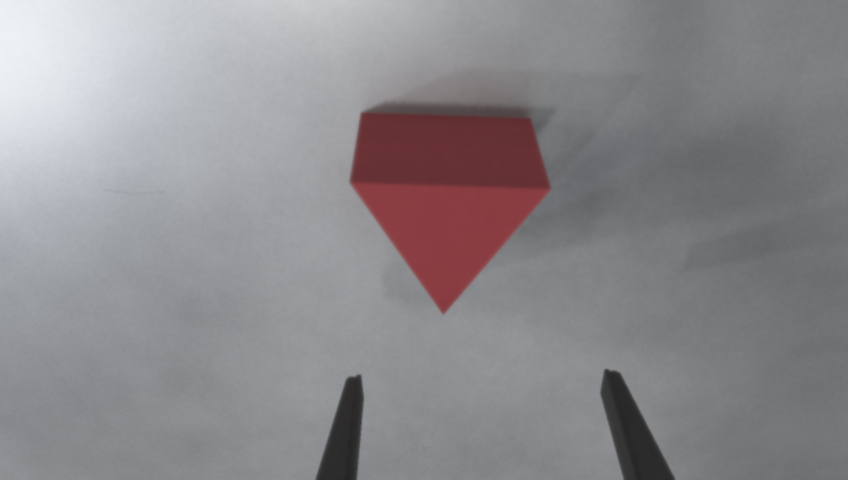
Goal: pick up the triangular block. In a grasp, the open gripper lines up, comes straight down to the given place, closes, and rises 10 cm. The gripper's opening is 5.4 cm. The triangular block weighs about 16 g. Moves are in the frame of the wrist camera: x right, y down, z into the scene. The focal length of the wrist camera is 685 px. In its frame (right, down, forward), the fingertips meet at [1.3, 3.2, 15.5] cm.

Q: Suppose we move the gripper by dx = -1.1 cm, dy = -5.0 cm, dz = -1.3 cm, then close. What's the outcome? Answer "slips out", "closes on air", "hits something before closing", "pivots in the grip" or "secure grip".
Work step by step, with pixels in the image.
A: Open fingertips: [306, 156] and [567, 149]
Their height above the table: 1.4 cm
Way in: clear.
The fingers overlap it by 1.6 cm from their tips.
Width at the pads: 3.7 cm
Once gripped, the pads press on it head-on.
Weight: about 16 g
Center of mass: [445, 192], 1.0 cm horizontally from the middle of where it's gripped
The pads can hold that.
Answer: secure grip

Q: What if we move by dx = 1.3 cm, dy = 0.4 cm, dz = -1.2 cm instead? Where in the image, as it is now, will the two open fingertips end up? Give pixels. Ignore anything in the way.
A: [420, 417] and [680, 412]
